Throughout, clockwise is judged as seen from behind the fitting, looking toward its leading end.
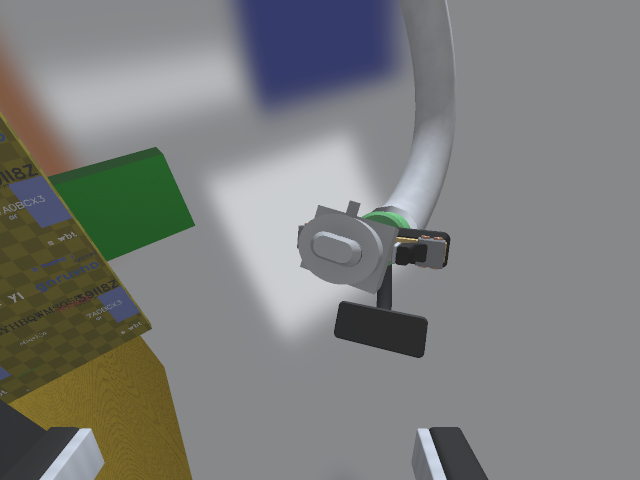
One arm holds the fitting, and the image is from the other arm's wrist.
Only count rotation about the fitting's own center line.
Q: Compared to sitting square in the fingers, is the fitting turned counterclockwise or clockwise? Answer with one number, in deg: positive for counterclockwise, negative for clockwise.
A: 11
